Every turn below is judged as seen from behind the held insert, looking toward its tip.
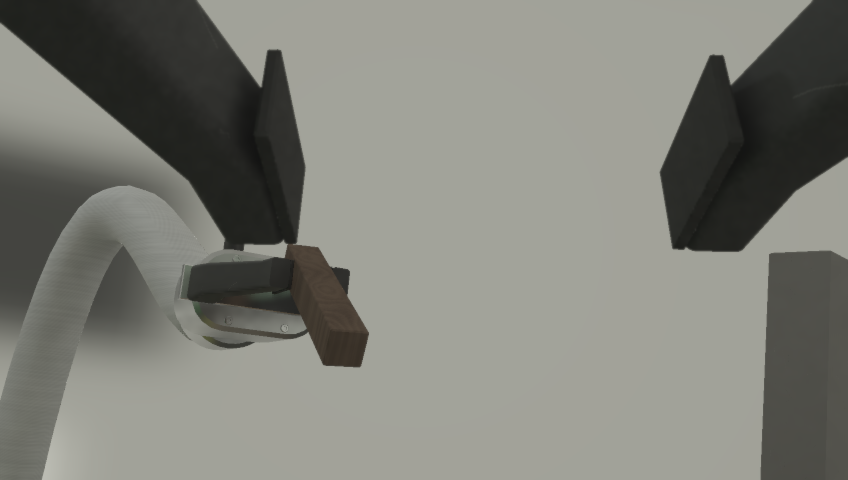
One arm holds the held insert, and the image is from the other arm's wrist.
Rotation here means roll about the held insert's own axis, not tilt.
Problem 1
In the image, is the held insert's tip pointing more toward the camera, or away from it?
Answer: Toward
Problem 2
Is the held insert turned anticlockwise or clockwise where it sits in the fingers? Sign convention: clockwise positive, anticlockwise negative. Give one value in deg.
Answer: +4.2
